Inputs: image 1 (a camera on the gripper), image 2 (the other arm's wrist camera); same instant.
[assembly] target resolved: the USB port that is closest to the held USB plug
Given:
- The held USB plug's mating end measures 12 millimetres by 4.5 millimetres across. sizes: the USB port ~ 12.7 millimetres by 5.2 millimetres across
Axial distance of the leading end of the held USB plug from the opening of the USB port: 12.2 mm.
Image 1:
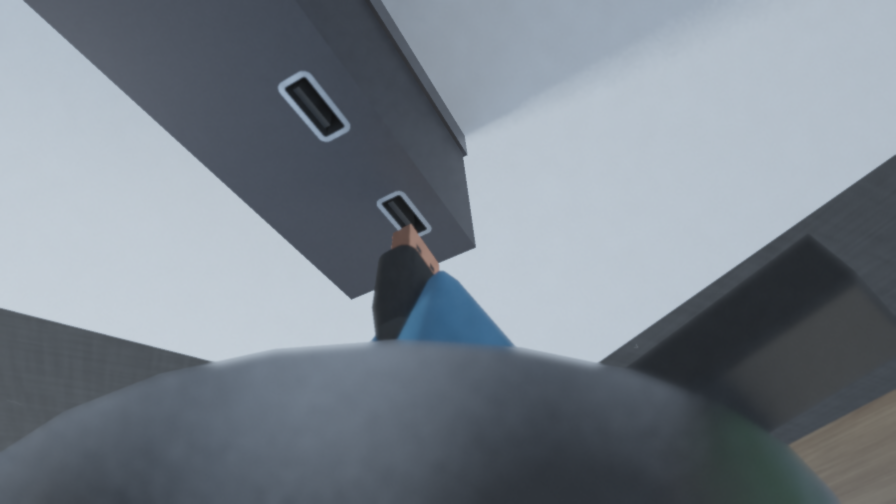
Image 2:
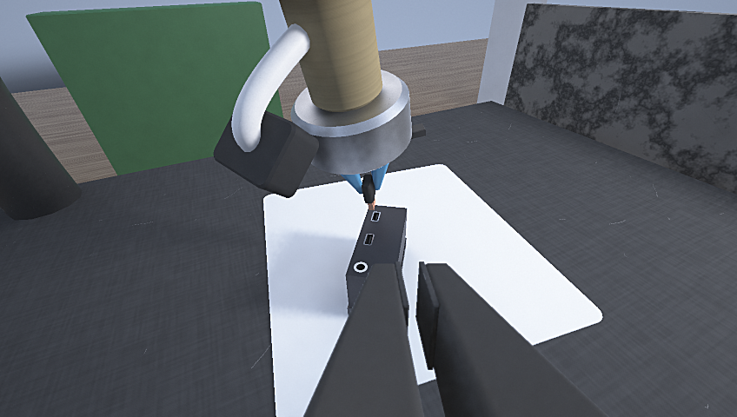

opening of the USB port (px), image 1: x=404, y=216
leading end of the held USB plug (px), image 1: x=416, y=249
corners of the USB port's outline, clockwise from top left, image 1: x=380, y=203, x=399, y=193, x=428, y=229, x=409, y=237
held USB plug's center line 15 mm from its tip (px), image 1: x=415, y=289
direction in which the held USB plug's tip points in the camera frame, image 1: [-0.03, -0.52, 0.86]
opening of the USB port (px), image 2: x=375, y=216
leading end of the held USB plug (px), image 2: x=372, y=205
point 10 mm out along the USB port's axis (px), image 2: x=375, y=207
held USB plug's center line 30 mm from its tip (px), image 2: x=367, y=182
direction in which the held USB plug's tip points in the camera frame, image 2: [0.16, 0.65, 0.74]
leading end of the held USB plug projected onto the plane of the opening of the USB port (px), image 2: x=372, y=216
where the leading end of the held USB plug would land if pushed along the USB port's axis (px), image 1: x=415, y=211

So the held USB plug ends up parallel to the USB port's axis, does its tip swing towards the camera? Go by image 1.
yes

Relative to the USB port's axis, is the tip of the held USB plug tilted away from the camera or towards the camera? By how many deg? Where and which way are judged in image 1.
away, 14.3 deg

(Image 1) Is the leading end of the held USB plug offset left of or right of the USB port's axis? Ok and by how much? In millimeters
right, 2.5 mm

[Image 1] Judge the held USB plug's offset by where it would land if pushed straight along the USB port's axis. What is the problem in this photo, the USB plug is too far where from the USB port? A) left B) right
B

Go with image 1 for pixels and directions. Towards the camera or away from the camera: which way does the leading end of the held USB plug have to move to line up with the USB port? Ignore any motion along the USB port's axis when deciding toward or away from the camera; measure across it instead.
away

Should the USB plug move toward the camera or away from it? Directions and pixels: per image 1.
away

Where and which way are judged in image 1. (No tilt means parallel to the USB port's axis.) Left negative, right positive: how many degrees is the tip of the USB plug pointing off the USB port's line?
2.2°

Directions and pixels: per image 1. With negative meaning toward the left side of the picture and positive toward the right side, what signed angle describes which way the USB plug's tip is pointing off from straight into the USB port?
+2.2°

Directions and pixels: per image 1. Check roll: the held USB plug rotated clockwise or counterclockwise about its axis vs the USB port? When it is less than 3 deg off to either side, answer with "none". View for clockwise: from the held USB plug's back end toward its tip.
none

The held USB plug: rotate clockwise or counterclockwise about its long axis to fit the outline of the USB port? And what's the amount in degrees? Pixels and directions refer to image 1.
clockwise, 0.8 deg

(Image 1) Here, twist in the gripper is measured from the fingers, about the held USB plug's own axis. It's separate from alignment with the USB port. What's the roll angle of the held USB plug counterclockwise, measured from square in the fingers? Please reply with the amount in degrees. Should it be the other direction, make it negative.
-19.1

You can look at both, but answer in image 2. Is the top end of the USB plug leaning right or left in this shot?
Left.

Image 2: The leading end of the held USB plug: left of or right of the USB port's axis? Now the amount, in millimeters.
left, 2.8 mm

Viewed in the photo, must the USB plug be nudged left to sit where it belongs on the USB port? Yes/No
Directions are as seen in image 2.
No
